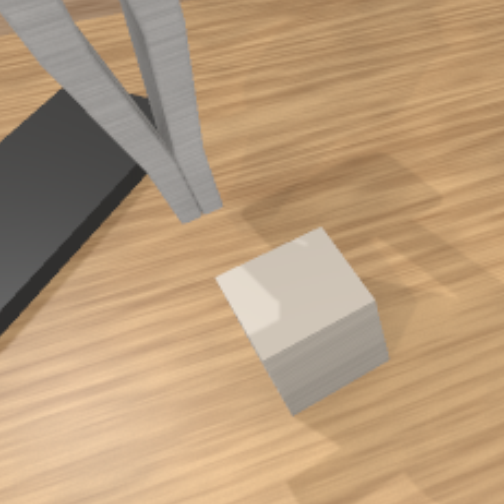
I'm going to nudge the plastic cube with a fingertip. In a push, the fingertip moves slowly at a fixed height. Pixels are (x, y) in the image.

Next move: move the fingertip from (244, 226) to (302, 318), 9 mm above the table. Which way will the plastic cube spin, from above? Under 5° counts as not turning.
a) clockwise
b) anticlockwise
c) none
c
